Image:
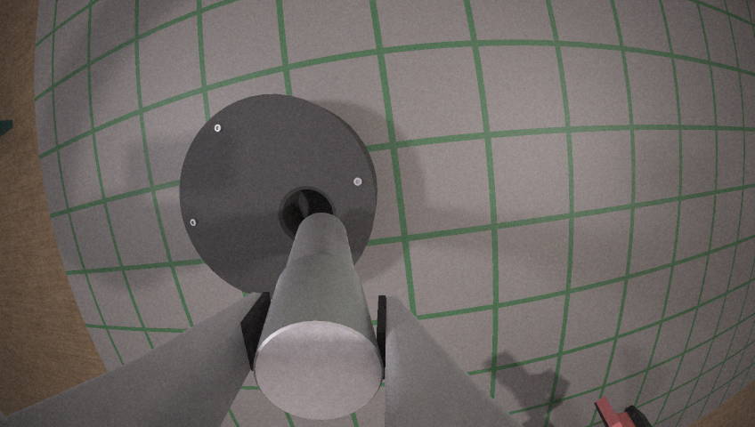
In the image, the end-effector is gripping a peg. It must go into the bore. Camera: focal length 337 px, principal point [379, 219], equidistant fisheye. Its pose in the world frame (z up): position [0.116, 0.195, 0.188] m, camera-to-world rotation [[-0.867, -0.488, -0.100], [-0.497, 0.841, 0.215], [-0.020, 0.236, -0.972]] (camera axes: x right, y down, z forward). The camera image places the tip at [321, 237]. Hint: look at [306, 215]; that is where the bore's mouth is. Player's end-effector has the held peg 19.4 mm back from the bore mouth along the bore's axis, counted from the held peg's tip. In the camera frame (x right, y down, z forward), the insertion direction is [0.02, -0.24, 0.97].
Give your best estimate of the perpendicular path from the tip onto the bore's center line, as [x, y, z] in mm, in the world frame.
[12.8, 0.7, 0.0]

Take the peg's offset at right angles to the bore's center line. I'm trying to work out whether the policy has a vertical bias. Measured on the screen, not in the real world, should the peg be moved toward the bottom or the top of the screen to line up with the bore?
Top

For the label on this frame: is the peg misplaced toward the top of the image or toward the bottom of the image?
Bottom

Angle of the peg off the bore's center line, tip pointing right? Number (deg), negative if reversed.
-10

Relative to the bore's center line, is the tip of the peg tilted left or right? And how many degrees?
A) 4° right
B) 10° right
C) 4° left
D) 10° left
D

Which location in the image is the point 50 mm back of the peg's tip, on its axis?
[320, 280]

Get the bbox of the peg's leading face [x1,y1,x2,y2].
[296, 212, 346, 261]

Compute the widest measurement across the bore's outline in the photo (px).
52 px

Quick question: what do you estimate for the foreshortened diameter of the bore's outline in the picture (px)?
49 px

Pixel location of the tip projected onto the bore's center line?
[297, 225]

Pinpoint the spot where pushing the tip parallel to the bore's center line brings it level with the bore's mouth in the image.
[328, 226]

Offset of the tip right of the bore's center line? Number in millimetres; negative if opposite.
11.4

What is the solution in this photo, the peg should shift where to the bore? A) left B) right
A

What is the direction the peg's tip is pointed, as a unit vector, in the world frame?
[0.15, 0.09, -0.99]

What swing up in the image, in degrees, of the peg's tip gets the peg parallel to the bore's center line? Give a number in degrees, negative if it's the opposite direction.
0

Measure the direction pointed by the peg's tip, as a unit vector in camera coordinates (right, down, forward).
[-0.15, -0.23, 0.96]

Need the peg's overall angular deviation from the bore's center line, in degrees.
10°

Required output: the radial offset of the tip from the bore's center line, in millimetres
12.8 mm
